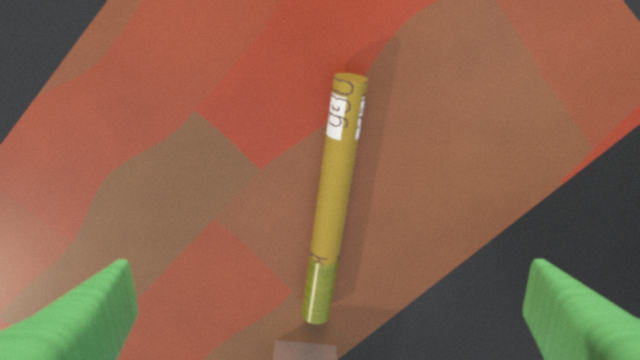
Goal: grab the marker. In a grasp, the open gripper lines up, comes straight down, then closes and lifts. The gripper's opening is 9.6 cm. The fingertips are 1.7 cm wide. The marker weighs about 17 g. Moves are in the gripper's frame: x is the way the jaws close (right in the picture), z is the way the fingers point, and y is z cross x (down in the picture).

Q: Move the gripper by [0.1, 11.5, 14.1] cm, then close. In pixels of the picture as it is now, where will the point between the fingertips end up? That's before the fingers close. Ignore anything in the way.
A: [330, 302]

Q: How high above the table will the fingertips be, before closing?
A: 0.5 cm

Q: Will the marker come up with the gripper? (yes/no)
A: yes

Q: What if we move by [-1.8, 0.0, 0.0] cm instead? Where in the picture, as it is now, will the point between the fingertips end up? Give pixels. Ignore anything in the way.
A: [257, 287]
